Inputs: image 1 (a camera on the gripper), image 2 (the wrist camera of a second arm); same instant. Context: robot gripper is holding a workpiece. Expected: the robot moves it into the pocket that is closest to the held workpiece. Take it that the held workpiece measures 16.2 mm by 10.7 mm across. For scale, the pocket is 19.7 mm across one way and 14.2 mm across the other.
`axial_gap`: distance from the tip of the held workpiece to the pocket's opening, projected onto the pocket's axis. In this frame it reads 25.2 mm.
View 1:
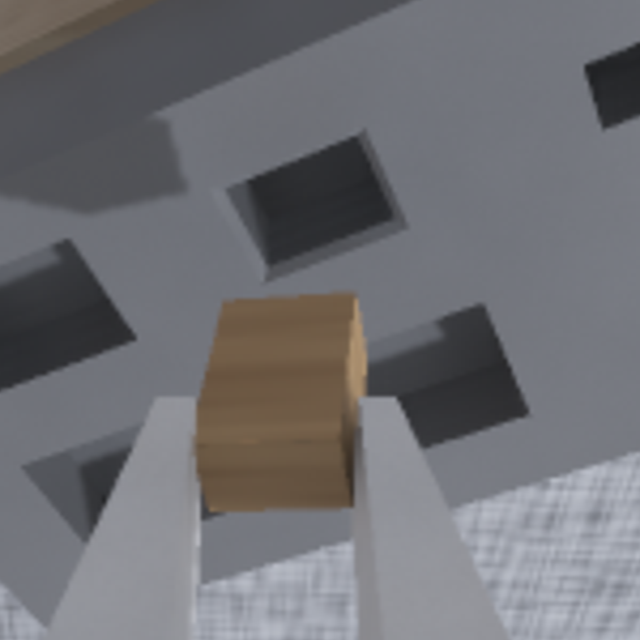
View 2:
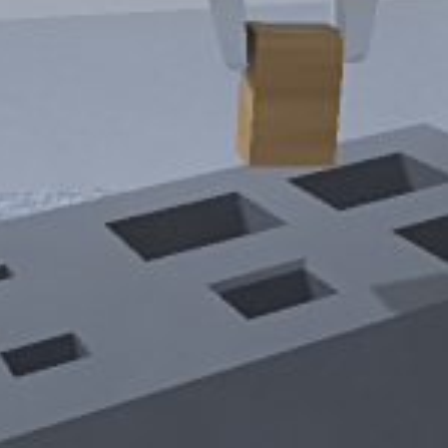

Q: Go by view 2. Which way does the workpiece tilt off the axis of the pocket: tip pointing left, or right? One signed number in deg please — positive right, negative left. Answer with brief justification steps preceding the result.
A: Tip at [284, 158]
20 mm back along its center line: [292, 53]
If it were straight, that would be at [279, 54]
The difference has a component of 12.9 px right
At about 5.52 px/mm, that's 12.9 / 5.52 = 2.3 mm
Its rear end leans asin(2.3 / 20) = 7° that way, so its tip points left
=> -7

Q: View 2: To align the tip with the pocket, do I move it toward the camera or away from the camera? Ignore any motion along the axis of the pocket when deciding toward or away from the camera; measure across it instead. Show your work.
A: View 2: tip at [284, 158], pocket at [278, 286]
View 1: tip at [296, 330], pocket at [310, 209]
Let g be the gap along the axis, d the offset away from view 2's camera, and s the offset to the right in view 2
s ≈ 2.2 mm
In view 2 it looks 23.4 mm out along the axis: 0.9 g + 0.44 d = 23.4
In view 1 it looks 14.5 mm out along the axis: 0.52 g + 0.85 d - 0.11 s = 14.5
Solving: g = 25.0 mm, d = 2.1 mm
=> toward

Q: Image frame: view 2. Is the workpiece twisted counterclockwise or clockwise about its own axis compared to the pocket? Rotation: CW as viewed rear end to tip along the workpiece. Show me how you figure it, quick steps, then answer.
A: Across its tip, its midline runs from [241, 158] to [325, 158]
Matched to the pocket, that would run from [245, 161] to [321, 155]
So it's rolled about 15° clockwise
=> clockwise

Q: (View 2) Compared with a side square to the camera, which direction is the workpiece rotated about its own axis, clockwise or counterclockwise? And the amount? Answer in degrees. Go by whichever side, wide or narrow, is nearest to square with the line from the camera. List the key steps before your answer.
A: Across its tip, its midline runs from [241, 158] to [325, 158]
Square to the camera, that would run from [240, 155] to [327, 161]
So it's rolled about 17° counterclockwise
=> counterclockwise, 17°

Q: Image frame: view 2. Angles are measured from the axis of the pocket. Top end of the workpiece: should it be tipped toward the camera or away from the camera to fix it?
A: toward

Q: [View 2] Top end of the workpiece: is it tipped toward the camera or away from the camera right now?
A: away

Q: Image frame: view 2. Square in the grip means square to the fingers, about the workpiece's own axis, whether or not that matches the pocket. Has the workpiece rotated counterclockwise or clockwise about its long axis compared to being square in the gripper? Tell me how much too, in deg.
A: counterclockwise, 10°
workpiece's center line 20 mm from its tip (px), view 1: [276, 446]
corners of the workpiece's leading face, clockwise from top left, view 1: [223, 300], [356, 291], [367, 359], [240, 366]
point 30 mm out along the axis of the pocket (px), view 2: [271, 137]
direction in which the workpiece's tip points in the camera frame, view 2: [-0.06, 0.97, 0.22]
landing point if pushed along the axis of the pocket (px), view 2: [290, 282]
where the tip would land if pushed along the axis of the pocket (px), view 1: [293, 220]

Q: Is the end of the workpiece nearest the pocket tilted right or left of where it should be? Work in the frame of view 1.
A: right
